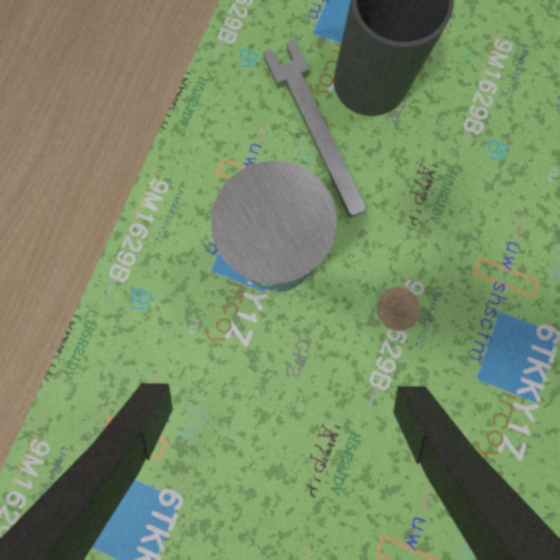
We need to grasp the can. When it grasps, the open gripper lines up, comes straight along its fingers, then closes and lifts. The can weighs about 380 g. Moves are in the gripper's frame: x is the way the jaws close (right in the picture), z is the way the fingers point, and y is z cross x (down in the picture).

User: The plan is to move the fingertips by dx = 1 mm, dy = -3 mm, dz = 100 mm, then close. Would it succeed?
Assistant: No.

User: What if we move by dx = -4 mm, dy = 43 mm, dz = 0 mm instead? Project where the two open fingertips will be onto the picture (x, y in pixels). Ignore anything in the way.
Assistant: [175, 482] and [370, 485]

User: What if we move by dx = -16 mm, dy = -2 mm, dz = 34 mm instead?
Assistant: [163, 339] and [333, 341]

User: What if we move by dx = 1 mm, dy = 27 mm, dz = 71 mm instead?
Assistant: [221, 348] and [349, 350]

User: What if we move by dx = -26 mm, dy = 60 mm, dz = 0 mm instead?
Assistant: [128, 510] and [313, 513]

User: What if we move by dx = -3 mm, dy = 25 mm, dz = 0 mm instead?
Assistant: [170, 449] and [376, 452]

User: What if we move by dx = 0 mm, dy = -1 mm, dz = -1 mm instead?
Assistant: [170, 397] and [396, 400]

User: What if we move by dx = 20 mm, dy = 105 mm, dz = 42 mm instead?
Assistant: [250, 485] and [378, 487]

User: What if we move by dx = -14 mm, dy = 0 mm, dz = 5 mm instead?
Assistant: [138, 386] and [351, 388]
